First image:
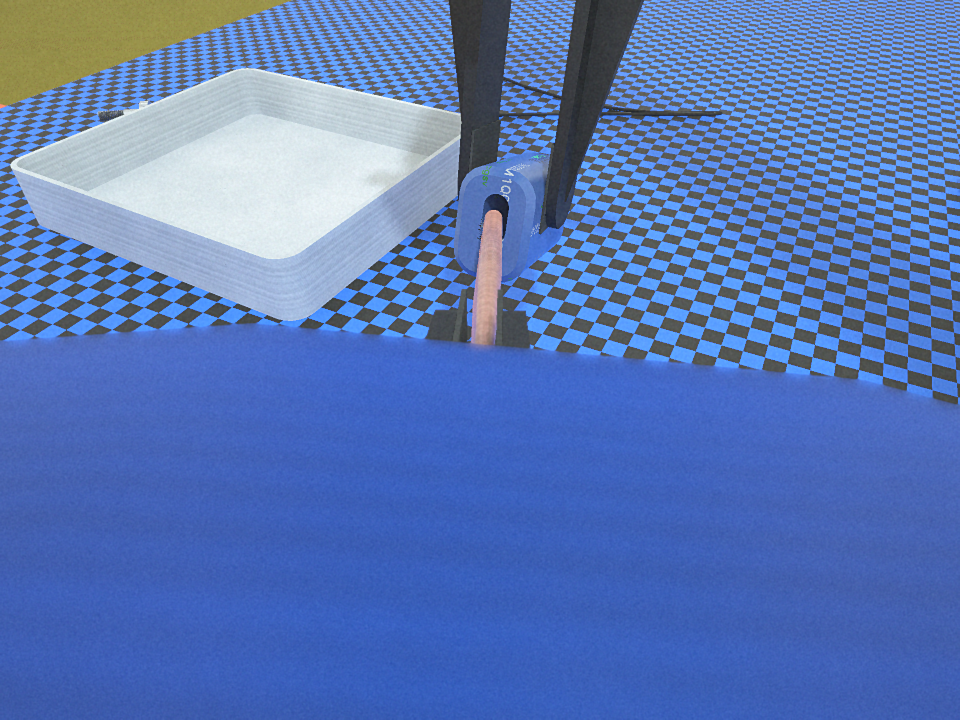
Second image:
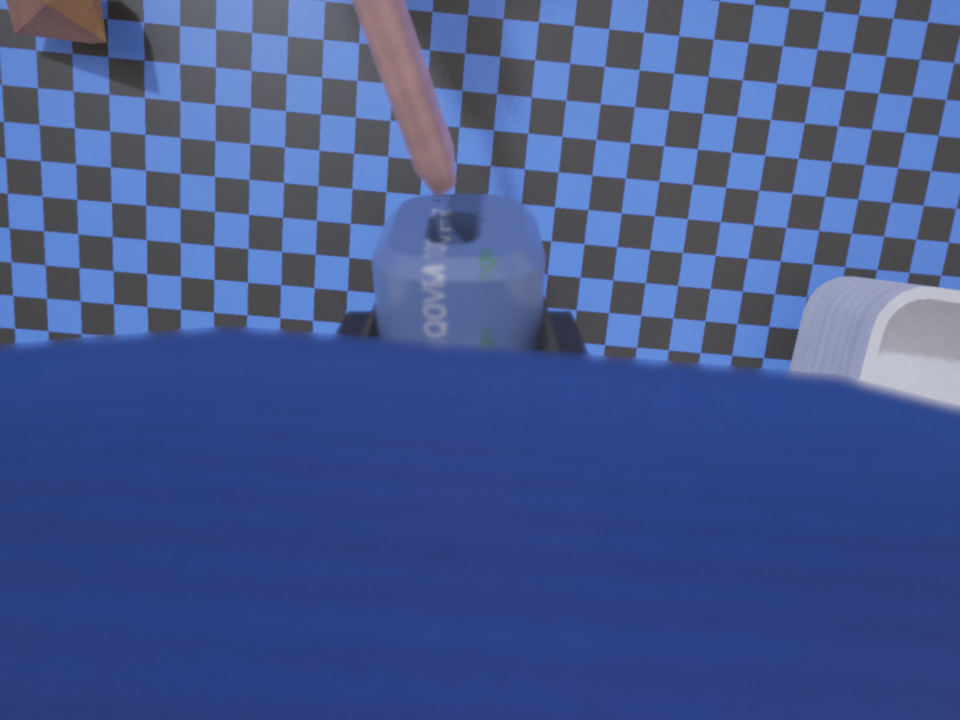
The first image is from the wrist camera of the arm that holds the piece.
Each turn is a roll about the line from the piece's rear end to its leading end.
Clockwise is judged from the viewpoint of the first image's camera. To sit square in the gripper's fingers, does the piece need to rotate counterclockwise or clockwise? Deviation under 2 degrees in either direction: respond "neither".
counterclockwise
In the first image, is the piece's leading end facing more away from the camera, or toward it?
away
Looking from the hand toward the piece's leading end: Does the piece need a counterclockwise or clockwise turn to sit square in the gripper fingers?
counterclockwise
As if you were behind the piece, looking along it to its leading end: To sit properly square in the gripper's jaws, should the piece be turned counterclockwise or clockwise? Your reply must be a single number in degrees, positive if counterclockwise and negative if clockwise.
+9
